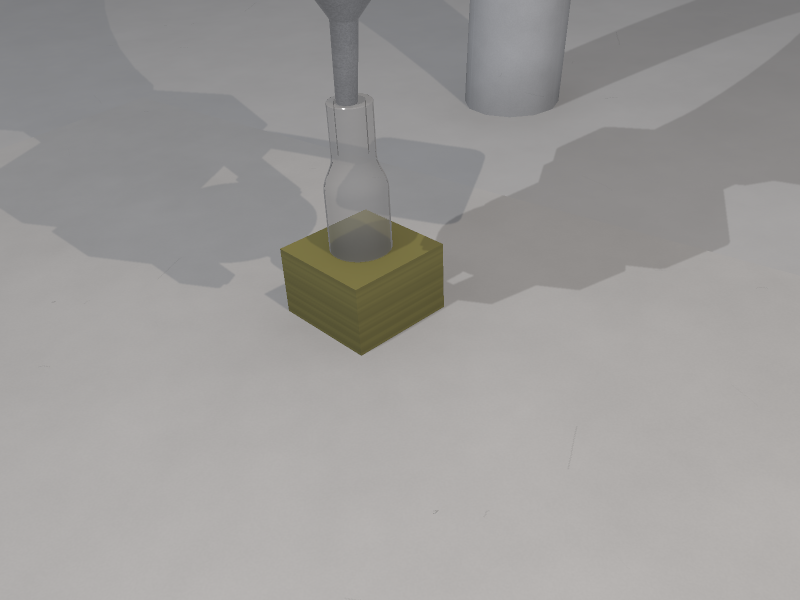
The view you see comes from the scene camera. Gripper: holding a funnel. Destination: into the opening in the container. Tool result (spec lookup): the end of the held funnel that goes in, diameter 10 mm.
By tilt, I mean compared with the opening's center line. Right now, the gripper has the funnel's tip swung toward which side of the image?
Left

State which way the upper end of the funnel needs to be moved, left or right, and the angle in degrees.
Left, 3 degrees

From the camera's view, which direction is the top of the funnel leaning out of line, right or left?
Right

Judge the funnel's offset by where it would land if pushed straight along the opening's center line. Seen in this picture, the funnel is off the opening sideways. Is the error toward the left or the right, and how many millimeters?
Toward the left, 1.0 mm

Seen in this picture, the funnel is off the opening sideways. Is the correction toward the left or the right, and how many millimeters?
Toward the right, 1.0 mm

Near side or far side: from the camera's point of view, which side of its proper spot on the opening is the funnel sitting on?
Near side
